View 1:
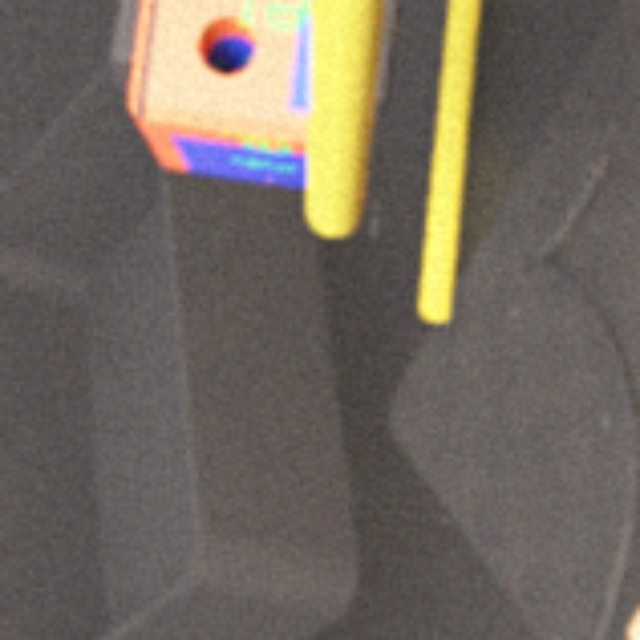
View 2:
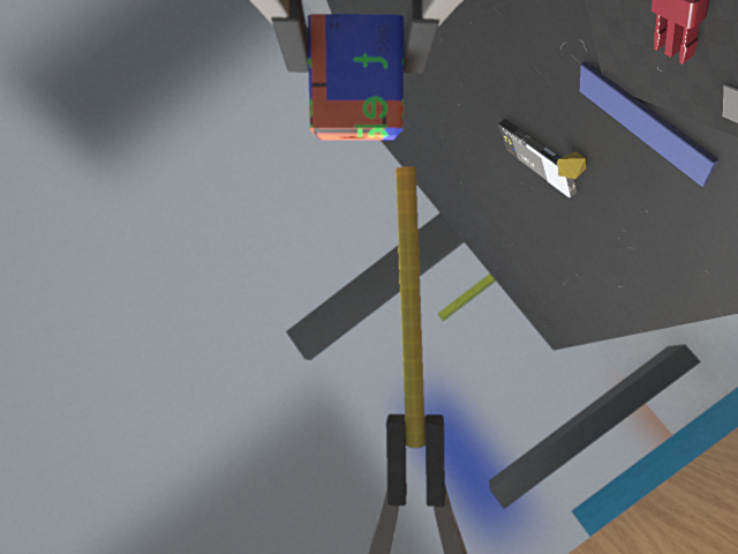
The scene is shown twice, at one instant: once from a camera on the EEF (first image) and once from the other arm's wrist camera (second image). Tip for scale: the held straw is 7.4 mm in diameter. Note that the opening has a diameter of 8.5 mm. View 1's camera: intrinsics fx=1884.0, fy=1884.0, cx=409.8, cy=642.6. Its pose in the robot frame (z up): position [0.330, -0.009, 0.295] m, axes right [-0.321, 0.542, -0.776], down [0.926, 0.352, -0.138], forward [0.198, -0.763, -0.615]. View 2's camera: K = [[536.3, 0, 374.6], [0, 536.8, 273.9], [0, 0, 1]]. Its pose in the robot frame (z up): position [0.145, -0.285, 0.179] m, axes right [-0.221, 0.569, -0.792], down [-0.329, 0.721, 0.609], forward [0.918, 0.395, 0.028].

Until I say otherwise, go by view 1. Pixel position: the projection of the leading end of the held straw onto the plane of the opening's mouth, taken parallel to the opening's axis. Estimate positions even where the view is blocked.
(337, 220)
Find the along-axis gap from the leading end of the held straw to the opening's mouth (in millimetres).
9 mm
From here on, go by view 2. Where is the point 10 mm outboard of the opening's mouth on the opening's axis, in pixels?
(352, 170)
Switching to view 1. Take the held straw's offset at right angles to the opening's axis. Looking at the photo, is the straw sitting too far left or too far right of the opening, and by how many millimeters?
Too far right, 15 mm
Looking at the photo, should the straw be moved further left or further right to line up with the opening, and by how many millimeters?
Further left, 15 mm
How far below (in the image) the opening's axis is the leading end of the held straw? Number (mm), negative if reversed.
+24
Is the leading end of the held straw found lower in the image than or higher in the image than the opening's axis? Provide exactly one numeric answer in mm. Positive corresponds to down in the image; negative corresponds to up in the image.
+24
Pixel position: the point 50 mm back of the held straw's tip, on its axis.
(342, 83)
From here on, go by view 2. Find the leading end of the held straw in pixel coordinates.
(405, 167)
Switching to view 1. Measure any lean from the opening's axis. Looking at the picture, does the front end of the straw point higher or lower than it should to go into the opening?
lower
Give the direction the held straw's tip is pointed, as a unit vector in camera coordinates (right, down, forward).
[-0.06, 0.04, 1.00]
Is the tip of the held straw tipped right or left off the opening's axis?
left
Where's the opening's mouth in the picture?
(226, 46)
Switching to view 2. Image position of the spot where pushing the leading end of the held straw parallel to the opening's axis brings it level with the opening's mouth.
(406, 142)
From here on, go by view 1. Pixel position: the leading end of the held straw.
(335, 208)
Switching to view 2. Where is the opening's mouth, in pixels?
(352, 137)
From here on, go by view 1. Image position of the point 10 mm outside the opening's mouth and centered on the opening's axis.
(219, 25)
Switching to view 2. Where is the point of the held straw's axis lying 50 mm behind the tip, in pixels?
(410, 307)
